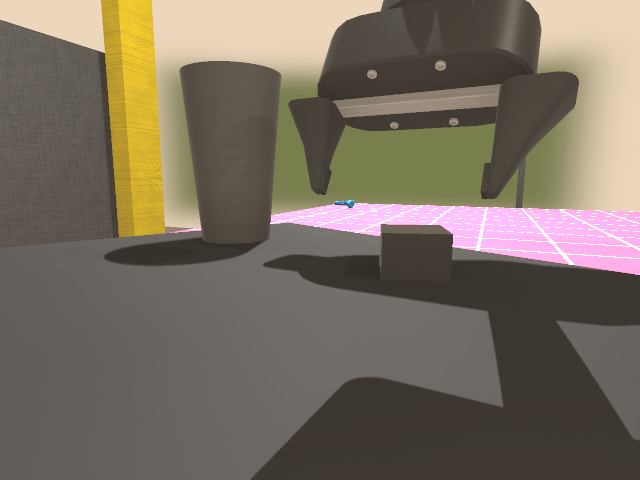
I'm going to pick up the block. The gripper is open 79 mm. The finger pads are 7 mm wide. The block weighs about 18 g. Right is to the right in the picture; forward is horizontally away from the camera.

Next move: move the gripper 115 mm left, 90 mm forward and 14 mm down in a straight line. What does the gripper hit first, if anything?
The cup
